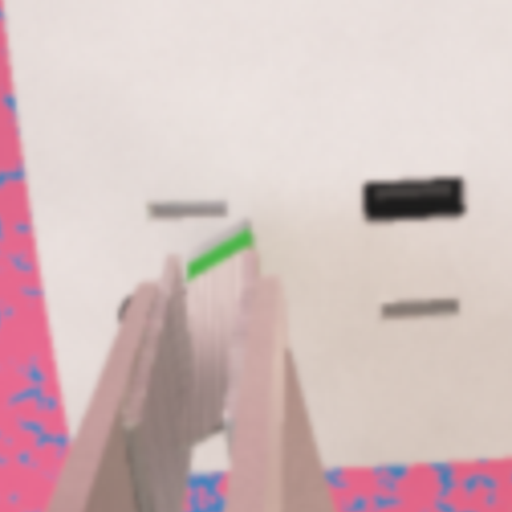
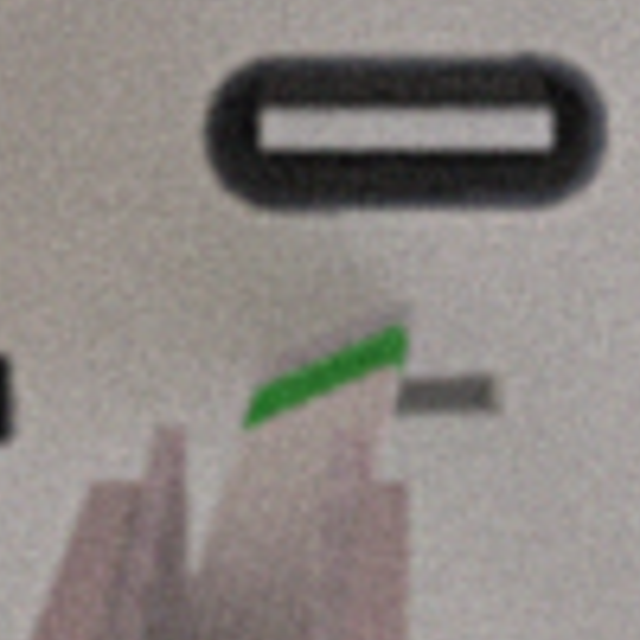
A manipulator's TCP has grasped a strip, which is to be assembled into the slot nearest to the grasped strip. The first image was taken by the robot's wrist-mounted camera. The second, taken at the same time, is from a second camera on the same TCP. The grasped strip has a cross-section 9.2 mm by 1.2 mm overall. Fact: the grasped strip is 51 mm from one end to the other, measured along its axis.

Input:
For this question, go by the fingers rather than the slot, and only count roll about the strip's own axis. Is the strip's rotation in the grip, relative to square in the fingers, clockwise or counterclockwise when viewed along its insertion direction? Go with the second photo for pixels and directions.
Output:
Counterclockwise

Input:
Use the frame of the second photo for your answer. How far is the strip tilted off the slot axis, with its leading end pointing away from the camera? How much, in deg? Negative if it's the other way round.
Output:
-2

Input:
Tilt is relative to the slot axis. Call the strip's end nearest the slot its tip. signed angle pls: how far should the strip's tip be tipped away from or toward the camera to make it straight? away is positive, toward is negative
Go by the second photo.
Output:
+2°

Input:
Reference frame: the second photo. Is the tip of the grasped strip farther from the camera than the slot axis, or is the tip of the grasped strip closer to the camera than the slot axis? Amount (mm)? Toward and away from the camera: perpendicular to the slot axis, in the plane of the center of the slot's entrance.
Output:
closer, 3.9 mm

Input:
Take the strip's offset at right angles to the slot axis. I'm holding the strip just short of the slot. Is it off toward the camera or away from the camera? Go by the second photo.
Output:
It's off toward the camera.

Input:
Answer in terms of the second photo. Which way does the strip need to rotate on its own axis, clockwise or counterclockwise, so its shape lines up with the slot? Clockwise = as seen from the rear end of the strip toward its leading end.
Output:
clockwise
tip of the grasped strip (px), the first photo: (220, 238)
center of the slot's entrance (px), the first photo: (188, 210)
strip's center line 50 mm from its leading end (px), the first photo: (218, 423)
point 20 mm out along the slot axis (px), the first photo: (165, 275)
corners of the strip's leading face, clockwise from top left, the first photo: (188, 252), (247, 216), (252, 224), (192, 259)
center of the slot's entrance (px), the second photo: (406, 396)
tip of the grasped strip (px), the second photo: (338, 339)
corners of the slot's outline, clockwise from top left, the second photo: (317, 379), (495, 377), (495, 413), (317, 415)
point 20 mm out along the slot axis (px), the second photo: (419, 524)
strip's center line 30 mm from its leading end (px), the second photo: (276, 556)
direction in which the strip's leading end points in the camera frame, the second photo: [0.05, -0.27, 0.96]
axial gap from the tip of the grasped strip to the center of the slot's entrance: 0.7 mm
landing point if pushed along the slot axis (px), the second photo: (338, 335)
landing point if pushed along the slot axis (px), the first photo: (220, 236)

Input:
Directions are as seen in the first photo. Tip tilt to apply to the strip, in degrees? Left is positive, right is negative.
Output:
-5°

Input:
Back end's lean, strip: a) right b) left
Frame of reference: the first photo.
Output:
a
